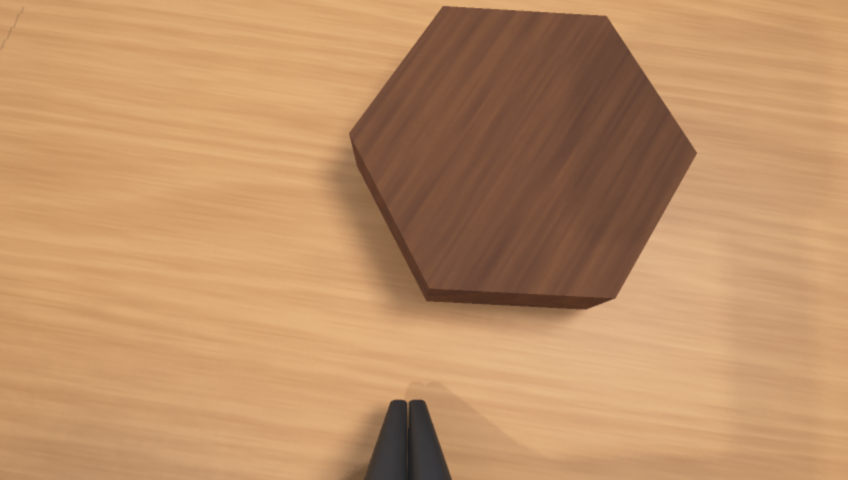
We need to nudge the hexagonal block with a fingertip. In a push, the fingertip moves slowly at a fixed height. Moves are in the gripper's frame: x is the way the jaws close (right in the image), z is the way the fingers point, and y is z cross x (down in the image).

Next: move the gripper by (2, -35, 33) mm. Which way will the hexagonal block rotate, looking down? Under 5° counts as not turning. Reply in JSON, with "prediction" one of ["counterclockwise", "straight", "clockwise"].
{"prediction": "clockwise"}

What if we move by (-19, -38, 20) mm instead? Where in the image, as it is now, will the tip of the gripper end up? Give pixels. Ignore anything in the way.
(324, 222)
